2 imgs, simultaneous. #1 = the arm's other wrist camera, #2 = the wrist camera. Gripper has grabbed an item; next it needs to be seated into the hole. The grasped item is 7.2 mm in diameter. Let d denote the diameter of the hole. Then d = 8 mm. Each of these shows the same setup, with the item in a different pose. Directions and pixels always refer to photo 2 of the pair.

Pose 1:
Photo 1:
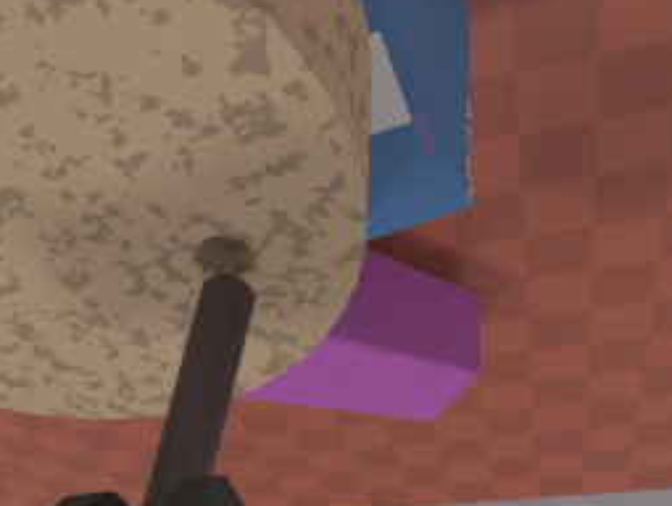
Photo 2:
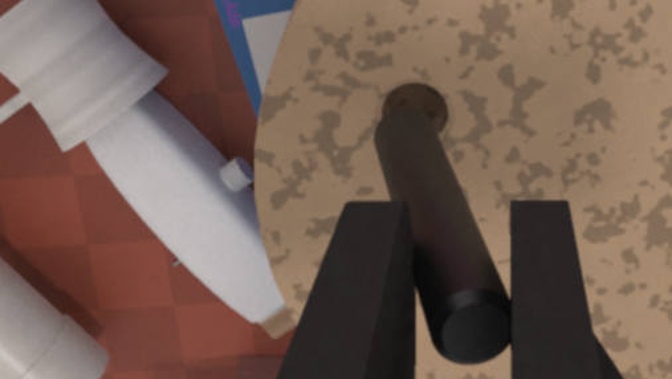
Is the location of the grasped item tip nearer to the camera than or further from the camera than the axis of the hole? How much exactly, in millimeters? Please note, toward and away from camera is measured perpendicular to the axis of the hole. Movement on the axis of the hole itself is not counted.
0 mm

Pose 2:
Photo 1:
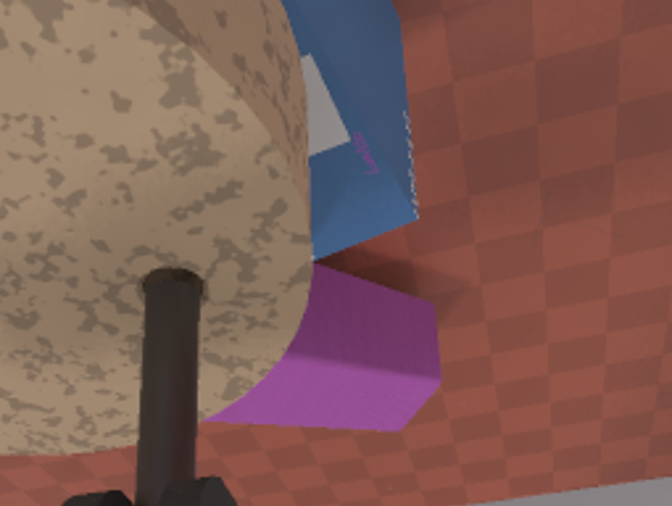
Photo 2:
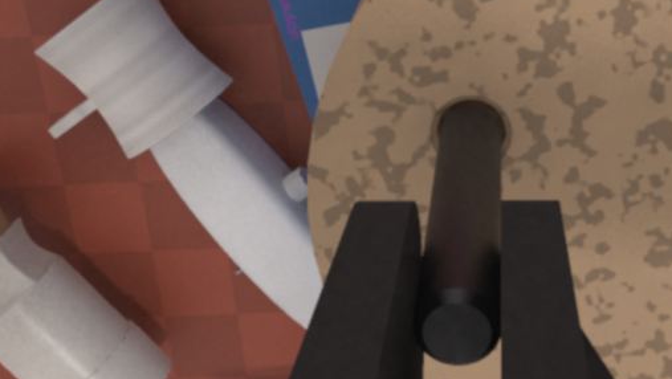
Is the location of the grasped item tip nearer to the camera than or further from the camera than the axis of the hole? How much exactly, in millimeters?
0 mm

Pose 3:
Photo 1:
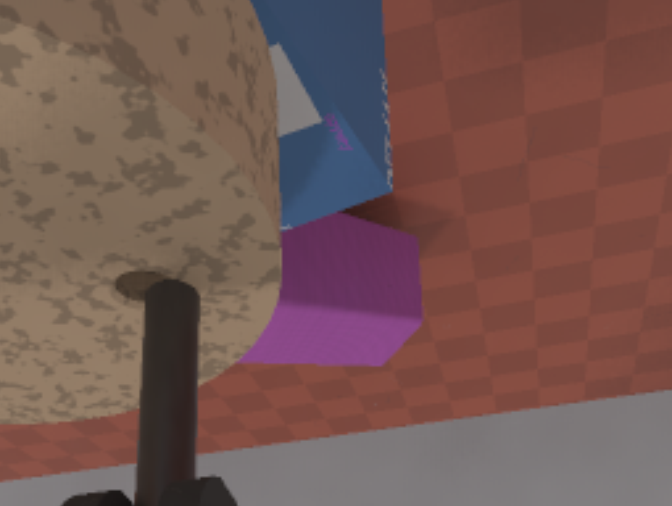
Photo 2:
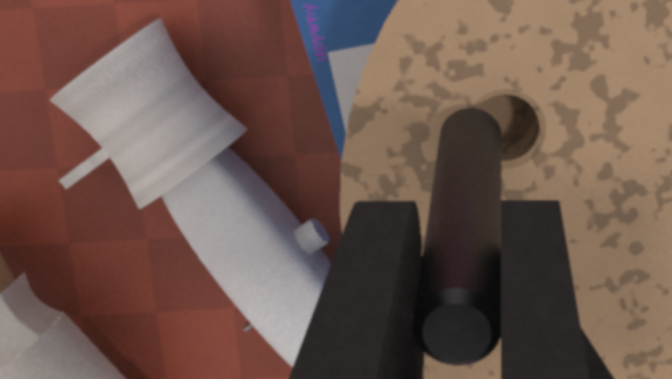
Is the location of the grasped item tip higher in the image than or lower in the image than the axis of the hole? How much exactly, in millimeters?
0 mm
